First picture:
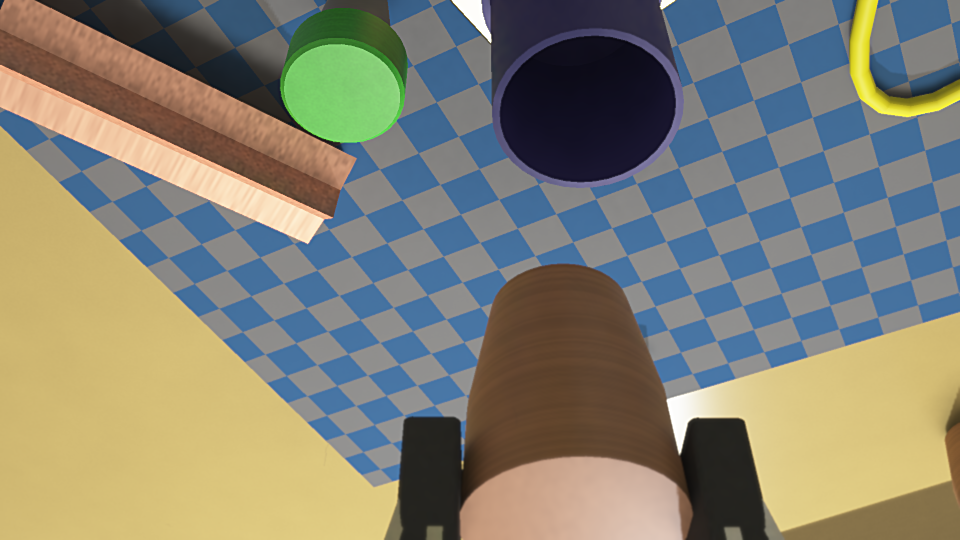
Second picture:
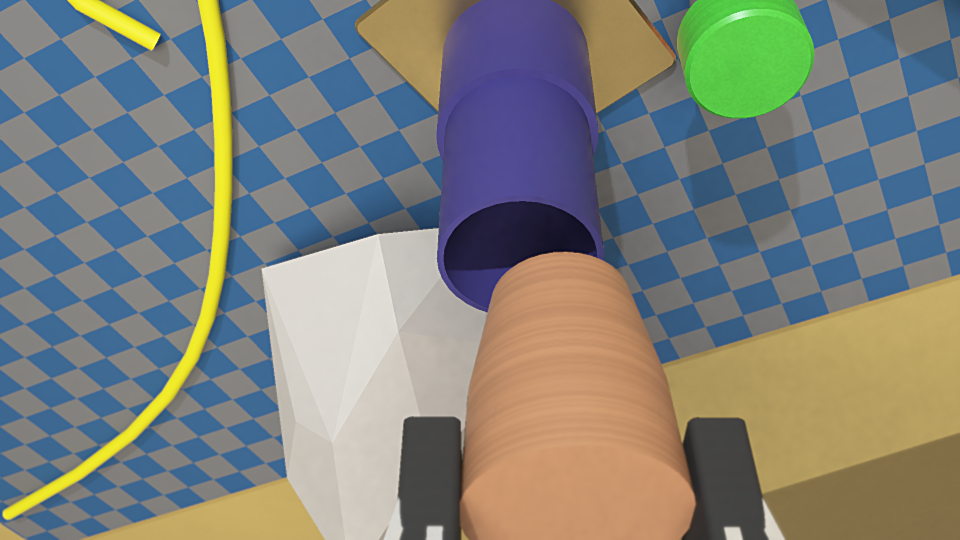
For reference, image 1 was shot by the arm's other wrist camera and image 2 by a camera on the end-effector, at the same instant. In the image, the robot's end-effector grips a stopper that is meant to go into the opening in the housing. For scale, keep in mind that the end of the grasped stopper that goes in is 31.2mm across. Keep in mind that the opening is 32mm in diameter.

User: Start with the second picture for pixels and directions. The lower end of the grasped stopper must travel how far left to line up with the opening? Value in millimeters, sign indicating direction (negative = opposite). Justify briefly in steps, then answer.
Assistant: Leading end at (560, 302), opening at (520, 260)
Gap along the axis ≈ 31.3 mm
Pushed straight in, it lands at (552, 186)
Its miss has a component of 35.9 px right
Scale that way ≈ 4.98 px/mm
Offset = 35.9 / 4.98 = 7.2 mm
=> +7.2

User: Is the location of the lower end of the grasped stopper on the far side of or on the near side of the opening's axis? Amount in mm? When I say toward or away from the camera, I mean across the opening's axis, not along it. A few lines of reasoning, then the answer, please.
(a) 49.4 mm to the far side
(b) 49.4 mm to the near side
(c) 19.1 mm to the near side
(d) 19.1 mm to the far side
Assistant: The second picture: leading end at (560, 302), opening at (520, 260)
The first picture: leading end at (559, 313), opening at (587, 113)
Let g be the gap along the axis, d the offset away from the second picture's camera, and s the offset to the right in the second picture
s ≈ 7.2 mm
In the second picture it looks 7.5 mm out along the axis: 0.69 g + 0.73 d - 0.02 s = 7.5
In the first picture it looks 32.9 mm out along the axis: 0.58 g - 0.81 d - 0.09 s = 32.9
Solving: g = 31.2 mm, d = -19.1 mm
=> c

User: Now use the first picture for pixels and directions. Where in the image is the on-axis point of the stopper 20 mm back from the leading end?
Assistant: (566, 405)

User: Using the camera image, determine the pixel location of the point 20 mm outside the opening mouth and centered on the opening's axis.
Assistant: (596, 182)

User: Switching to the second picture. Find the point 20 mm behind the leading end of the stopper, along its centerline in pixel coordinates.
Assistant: (567, 395)

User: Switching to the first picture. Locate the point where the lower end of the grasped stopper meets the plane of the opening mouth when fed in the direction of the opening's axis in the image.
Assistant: (550, 197)
